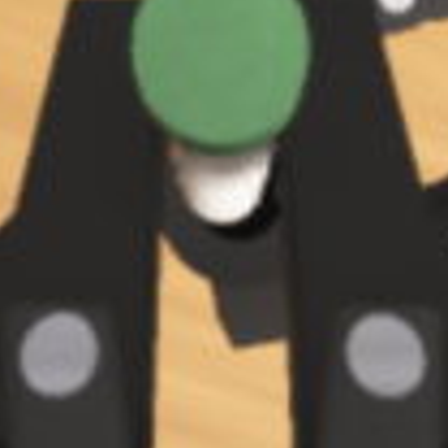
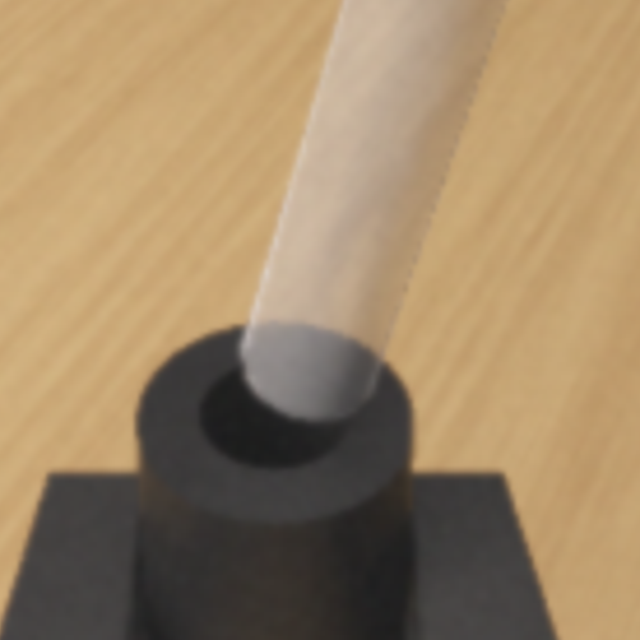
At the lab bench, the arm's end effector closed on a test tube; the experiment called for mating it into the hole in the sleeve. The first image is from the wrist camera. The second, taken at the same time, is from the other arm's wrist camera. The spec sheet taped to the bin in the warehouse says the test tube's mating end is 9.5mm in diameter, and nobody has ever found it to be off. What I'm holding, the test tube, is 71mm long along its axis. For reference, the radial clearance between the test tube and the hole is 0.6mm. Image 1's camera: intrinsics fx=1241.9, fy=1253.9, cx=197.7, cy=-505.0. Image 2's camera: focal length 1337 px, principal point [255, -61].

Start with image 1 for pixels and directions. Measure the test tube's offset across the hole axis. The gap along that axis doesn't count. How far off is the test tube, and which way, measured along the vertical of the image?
1.7 mm toward the top
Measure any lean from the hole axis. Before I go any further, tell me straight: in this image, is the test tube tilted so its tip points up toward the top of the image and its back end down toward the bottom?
No
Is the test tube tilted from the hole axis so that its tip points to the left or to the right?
right
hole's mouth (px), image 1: [239, 187]
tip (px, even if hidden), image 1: [220, 172]
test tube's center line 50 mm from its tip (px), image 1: [220, 97]
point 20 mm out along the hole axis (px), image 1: [250, 221]
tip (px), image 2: [305, 374]
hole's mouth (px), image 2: [274, 412]
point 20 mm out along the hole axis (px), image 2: [273, 168]
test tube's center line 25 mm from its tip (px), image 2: [401, 73]
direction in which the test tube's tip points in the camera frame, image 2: [-0.23, 0.89, 0.40]
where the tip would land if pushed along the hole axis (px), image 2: [304, 395]
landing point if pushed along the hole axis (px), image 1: [220, 170]
